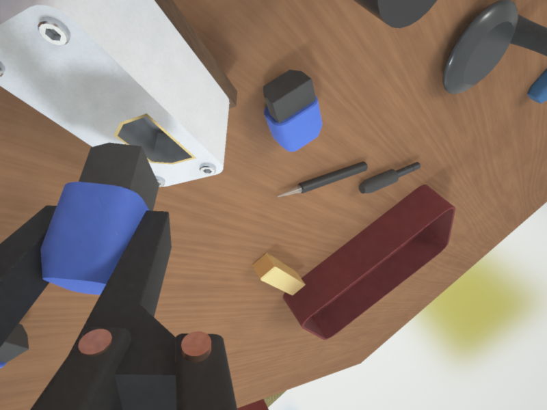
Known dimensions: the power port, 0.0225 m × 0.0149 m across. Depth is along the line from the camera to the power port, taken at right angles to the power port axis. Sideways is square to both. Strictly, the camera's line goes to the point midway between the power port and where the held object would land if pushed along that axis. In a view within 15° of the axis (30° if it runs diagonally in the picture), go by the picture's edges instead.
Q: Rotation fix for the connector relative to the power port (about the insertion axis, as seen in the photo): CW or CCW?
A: CCW
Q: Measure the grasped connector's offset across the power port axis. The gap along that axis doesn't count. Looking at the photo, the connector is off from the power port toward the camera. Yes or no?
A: Yes
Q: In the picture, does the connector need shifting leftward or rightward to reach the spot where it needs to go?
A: It needs shifting rightward.
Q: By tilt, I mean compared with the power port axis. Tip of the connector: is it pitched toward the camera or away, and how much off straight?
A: Toward, 3°
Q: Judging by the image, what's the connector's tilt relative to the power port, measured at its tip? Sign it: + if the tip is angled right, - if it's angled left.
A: 2°
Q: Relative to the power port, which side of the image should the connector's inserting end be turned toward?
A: Left
